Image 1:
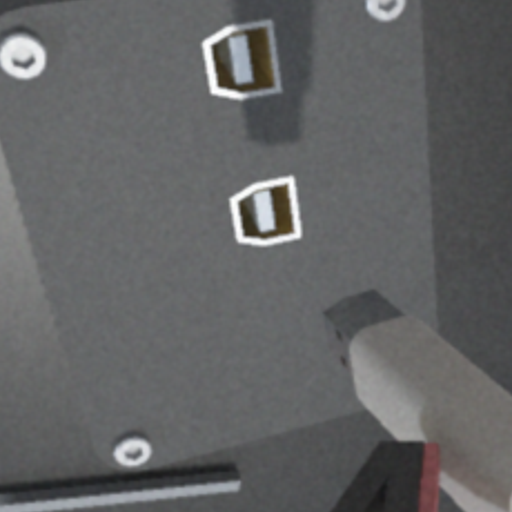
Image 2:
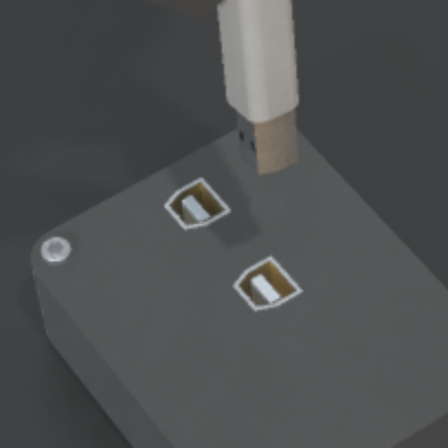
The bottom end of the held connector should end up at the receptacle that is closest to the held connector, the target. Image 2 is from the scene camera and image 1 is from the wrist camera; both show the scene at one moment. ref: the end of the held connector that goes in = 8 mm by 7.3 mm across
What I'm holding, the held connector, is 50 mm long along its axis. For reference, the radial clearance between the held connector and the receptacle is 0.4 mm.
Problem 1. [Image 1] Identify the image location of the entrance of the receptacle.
[266, 213]

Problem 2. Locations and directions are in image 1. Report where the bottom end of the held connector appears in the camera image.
[351, 324]

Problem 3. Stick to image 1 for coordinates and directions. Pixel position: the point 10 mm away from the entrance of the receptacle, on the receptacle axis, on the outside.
[284, 245]

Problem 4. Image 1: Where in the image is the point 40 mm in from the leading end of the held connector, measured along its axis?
[499, 462]

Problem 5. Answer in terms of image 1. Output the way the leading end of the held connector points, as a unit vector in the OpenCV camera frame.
[-0.48, -0.40, 0.78]

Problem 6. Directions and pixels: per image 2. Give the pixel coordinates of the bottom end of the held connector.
[267, 159]

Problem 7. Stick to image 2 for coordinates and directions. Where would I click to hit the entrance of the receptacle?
[265, 285]

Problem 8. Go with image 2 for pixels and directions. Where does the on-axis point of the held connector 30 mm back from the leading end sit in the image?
[254, 11]

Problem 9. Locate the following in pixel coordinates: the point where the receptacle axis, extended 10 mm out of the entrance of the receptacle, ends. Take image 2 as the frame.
[262, 251]

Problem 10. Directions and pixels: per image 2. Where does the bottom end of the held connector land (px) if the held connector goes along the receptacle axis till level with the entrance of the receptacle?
[276, 277]

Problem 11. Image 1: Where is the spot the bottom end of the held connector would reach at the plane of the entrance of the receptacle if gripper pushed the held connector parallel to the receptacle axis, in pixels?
[283, 208]

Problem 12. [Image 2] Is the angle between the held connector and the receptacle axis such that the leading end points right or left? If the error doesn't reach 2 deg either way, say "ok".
ok

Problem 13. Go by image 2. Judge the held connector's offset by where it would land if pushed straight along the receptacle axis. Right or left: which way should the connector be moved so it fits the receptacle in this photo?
left

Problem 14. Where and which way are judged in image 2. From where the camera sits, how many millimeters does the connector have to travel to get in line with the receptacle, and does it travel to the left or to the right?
2 mm, to the left

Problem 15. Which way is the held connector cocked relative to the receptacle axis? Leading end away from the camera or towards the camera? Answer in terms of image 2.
towards

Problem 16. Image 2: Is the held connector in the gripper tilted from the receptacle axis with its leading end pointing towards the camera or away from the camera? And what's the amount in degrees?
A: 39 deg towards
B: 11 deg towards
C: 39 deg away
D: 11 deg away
B

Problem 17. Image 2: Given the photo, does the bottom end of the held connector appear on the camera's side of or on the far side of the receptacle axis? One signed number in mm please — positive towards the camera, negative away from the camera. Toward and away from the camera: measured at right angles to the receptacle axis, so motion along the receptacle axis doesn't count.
-2

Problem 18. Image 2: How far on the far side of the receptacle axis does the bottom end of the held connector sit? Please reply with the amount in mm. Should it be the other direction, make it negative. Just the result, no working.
2

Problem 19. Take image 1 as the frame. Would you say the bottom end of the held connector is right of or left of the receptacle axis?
right
